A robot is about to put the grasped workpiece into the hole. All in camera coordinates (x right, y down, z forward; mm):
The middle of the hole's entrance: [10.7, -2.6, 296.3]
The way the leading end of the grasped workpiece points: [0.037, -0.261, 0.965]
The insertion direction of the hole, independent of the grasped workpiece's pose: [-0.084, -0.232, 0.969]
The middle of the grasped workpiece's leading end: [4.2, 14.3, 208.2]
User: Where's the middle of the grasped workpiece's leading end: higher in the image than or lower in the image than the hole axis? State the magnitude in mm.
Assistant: Higher, 4.1 mm
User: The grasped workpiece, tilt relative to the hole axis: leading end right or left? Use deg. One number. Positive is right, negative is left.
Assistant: 6.9
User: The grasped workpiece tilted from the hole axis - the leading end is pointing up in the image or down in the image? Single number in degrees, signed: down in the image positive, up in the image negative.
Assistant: -1.7
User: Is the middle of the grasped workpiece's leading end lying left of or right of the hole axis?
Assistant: Left
